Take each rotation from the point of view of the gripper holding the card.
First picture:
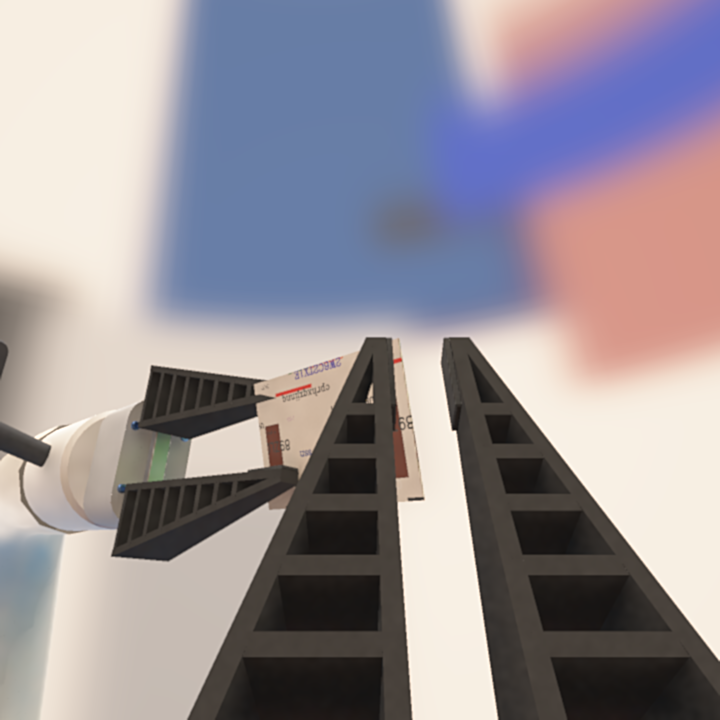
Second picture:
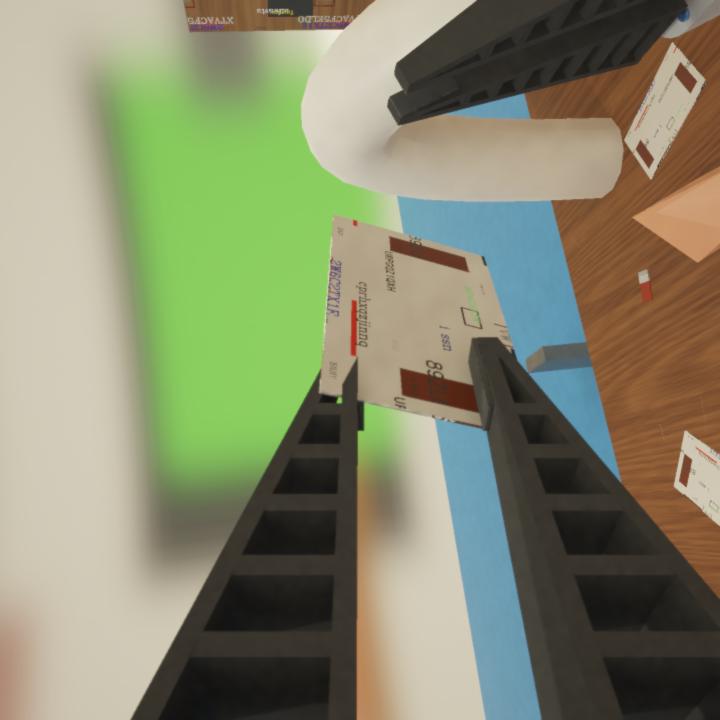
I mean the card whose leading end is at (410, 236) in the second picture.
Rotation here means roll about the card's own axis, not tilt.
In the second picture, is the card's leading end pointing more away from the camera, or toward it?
Away

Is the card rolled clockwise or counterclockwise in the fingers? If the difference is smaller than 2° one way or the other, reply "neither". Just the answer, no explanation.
Clockwise
